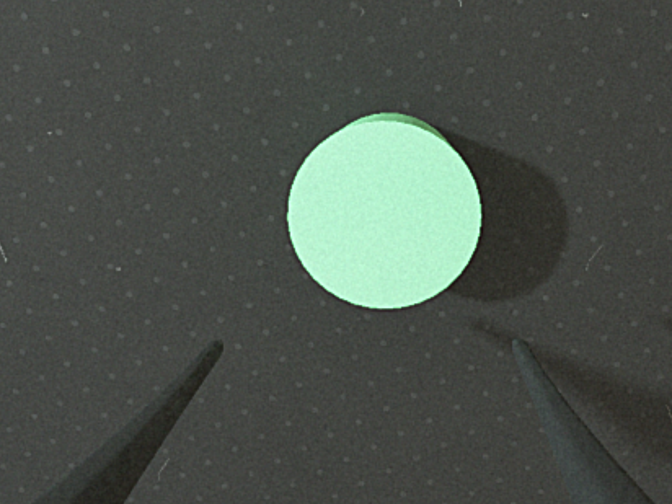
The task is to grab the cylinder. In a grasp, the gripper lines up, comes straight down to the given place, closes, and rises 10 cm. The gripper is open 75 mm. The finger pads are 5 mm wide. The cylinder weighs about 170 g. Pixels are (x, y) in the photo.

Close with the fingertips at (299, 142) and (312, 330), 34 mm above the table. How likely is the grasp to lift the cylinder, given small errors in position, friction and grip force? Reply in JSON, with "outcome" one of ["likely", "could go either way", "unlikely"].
{"outcome": "unlikely"}
